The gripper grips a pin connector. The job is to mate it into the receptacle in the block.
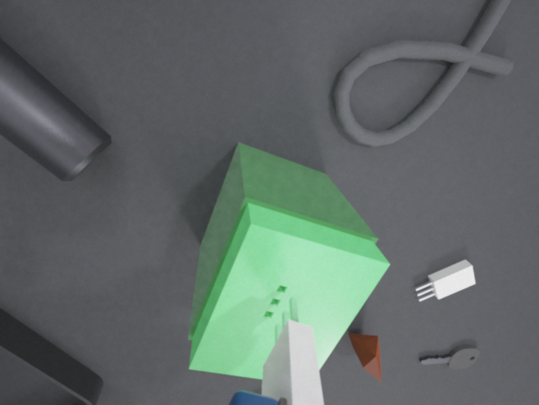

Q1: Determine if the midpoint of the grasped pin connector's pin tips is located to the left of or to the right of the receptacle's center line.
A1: right
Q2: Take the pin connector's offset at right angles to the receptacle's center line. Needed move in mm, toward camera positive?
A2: -2 mm
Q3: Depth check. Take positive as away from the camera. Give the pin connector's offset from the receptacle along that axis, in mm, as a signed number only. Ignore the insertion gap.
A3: -2
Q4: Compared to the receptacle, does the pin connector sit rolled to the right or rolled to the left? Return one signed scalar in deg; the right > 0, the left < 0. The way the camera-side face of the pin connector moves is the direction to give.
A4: -1
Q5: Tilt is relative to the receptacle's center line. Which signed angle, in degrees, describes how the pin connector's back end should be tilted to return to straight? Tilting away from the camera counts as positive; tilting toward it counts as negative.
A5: +4°
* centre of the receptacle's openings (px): [274, 302]
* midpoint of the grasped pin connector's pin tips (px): [285, 313]
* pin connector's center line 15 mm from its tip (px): [287, 361]
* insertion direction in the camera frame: [-0.13, -0.44, 0.89]
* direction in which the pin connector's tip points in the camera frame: [0.01, -0.40, 0.92]
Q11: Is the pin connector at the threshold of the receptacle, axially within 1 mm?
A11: no
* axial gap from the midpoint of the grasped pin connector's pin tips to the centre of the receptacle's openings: 7 mm
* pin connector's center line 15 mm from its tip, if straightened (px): [296, 363]
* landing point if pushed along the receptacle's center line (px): [281, 296]
